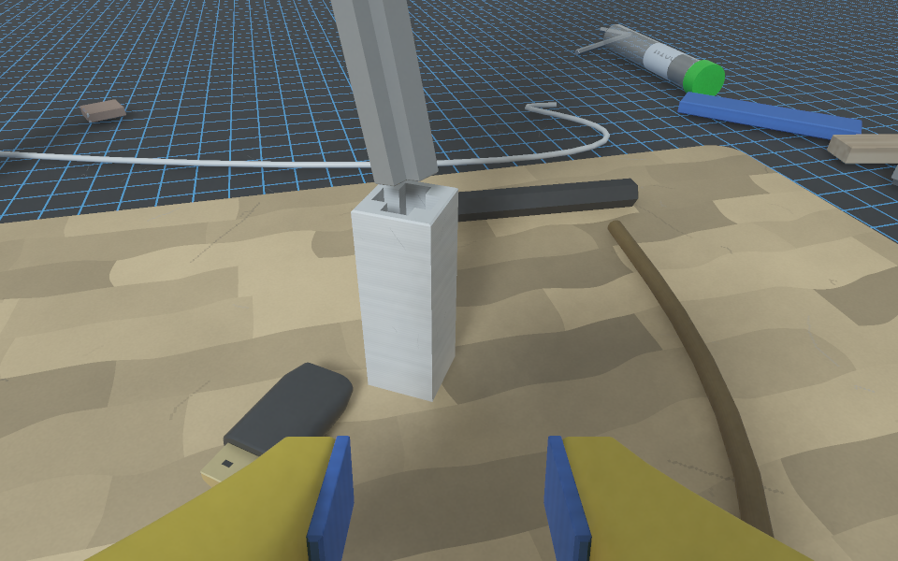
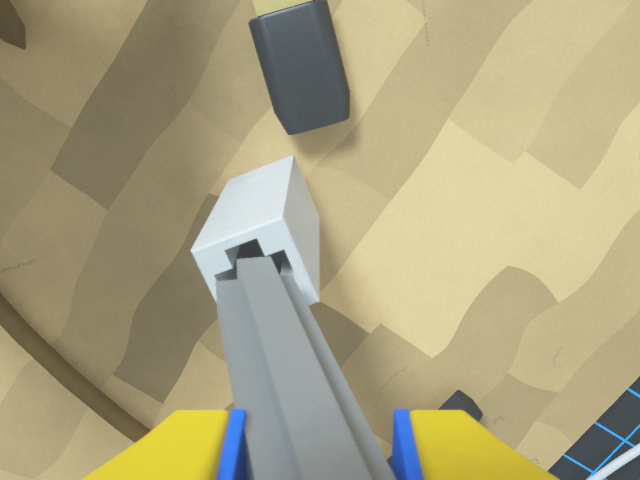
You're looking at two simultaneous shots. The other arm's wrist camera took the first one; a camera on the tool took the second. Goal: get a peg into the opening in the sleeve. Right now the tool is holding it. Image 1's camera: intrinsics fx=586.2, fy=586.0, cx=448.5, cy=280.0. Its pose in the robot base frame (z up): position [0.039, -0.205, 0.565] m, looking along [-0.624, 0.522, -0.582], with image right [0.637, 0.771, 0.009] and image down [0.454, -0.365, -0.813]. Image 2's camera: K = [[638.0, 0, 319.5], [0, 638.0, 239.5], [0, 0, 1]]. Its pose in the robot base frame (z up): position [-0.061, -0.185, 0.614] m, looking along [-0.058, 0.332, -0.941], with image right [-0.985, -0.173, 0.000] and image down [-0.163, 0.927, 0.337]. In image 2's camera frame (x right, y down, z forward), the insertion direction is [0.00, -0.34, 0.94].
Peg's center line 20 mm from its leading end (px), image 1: [386, 81]
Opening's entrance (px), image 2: [255, 277]

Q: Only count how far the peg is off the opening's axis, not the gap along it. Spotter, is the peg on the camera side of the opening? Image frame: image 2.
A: No

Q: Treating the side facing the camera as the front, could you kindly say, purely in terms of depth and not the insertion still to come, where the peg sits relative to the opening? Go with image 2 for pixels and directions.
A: Behind it

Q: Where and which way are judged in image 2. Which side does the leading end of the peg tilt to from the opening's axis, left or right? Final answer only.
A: Left
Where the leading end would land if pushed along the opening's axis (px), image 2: [257, 280]
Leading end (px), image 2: [254, 292]
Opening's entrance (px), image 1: [406, 198]
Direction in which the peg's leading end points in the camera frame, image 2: [-0.23, -0.32, 0.92]

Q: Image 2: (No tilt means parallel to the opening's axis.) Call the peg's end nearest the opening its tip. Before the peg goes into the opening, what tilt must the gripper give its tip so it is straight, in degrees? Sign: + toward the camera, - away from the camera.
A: +4°

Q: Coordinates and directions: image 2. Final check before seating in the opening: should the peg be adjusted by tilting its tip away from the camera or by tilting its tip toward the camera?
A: It should be adjusted by tilting its tip 4° toward the camera.
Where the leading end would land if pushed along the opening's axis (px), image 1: [407, 196]
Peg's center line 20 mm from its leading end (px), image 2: [272, 344]
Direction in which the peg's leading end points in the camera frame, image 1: [0.17, 0.87, 0.46]
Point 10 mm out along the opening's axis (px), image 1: [404, 156]
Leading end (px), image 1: [406, 174]

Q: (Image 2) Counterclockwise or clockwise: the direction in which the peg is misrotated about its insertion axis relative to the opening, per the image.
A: clockwise
